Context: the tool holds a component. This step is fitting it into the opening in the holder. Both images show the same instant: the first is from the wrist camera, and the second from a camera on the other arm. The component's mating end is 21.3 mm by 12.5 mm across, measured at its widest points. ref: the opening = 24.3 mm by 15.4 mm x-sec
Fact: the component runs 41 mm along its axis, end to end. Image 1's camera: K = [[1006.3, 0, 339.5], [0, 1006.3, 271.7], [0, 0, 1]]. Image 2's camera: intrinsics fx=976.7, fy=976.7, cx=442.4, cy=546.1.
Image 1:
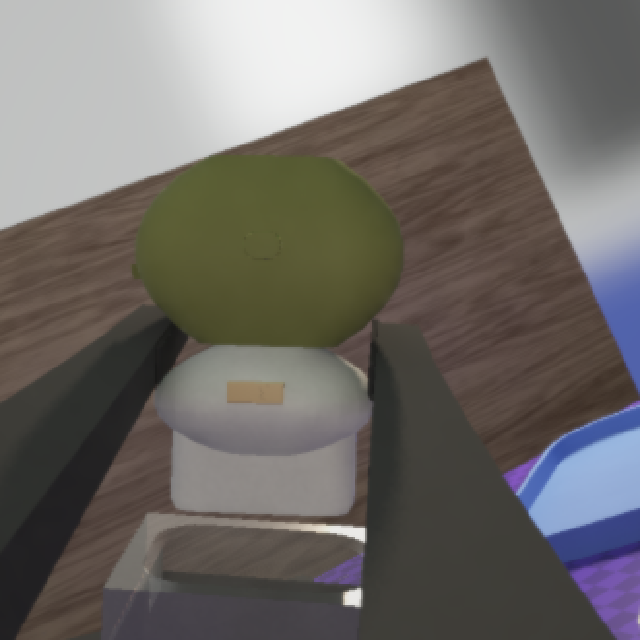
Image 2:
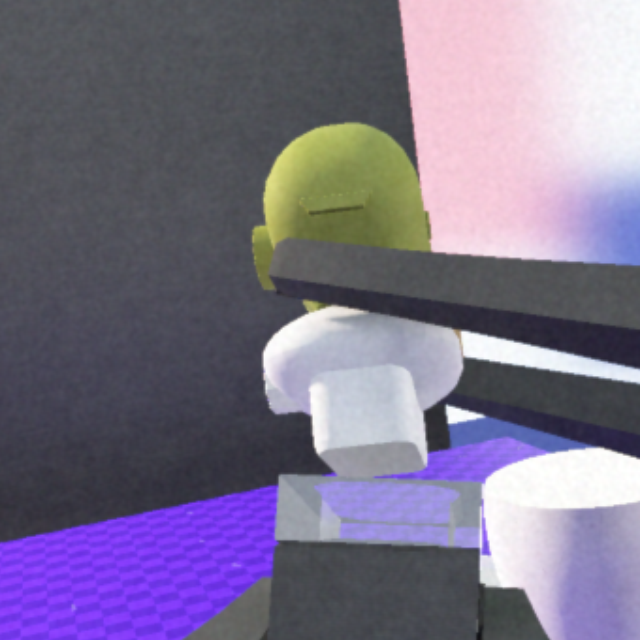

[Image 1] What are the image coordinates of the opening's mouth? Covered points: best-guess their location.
(260, 555)

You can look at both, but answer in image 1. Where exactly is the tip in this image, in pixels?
(264, 503)

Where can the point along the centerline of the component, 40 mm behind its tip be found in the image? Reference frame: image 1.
(274, 169)

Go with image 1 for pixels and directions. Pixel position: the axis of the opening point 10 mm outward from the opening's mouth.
(265, 473)

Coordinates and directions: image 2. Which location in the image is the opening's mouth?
(393, 504)

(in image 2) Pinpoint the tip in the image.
(375, 461)

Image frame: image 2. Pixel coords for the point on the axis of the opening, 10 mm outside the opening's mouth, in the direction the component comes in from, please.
(397, 427)

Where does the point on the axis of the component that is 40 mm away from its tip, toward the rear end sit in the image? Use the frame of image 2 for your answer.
(347, 164)

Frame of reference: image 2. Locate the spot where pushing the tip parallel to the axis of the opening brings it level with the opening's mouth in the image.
(372, 503)

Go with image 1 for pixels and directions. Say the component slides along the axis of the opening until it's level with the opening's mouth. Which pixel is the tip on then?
(262, 547)

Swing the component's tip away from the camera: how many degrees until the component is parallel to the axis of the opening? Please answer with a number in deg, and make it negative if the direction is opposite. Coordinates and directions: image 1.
8.4

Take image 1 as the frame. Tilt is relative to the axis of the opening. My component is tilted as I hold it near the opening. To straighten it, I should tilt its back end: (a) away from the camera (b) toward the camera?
b

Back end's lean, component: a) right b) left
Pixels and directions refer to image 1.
b

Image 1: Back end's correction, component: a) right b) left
a

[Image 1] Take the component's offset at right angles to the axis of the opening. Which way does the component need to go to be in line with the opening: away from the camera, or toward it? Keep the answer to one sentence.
It needs to go toward the camera.

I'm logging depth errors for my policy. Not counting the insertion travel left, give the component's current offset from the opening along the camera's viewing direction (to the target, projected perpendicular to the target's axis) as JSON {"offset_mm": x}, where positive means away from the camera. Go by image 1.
{"offset_mm": 2.6}
